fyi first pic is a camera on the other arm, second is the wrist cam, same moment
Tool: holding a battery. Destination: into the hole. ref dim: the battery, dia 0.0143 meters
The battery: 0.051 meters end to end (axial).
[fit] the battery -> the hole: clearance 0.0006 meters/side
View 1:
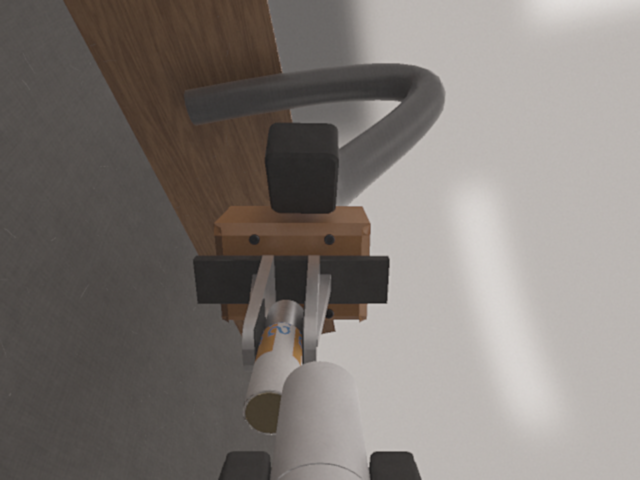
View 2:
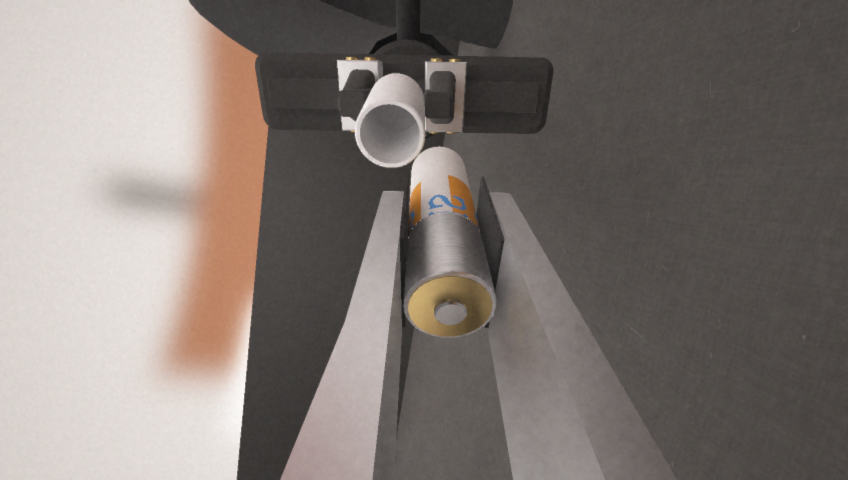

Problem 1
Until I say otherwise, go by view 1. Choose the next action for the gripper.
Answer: Move the battery 11.9 mm right and 10.0 mm to the near side. Then slide it straight in.
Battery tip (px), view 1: [270, 413]
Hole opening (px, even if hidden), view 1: [319, 392]
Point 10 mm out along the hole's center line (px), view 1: [319, 366]
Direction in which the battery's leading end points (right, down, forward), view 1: [0.00, 0.31, -0.95]
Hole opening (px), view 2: [390, 135]
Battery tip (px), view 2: [438, 172]
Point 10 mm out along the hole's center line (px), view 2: [386, 149]
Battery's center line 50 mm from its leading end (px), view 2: [450, 308]
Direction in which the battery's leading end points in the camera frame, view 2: [0.00, -0.57, 0.82]
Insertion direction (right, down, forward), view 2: [0.00, -0.57, 0.82]
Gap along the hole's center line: 2.6 mm
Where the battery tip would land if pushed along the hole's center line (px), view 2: [437, 168]
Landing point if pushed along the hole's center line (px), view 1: [268, 421]
